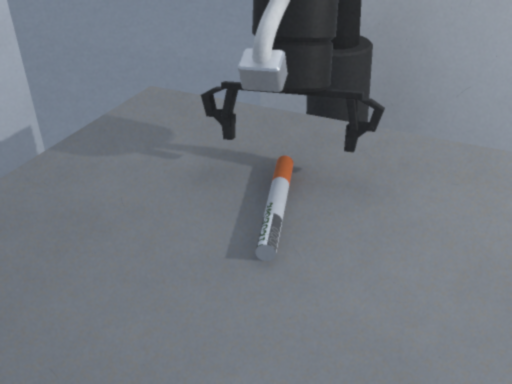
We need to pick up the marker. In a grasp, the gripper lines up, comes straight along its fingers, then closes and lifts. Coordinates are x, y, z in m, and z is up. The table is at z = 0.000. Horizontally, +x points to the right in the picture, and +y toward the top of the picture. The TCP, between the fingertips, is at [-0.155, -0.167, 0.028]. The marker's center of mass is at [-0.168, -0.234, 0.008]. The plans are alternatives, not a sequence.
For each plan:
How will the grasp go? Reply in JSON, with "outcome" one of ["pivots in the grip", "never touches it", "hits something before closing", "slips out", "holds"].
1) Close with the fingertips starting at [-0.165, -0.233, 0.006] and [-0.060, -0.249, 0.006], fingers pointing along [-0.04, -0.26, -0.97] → {"outcome": "hits something before closing"}
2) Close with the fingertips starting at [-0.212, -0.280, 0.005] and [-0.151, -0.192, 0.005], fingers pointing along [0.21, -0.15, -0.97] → {"outcome": "hits something before closing"}
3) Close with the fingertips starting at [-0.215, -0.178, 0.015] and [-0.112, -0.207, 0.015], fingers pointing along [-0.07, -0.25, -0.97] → {"outcome": "slips out"}
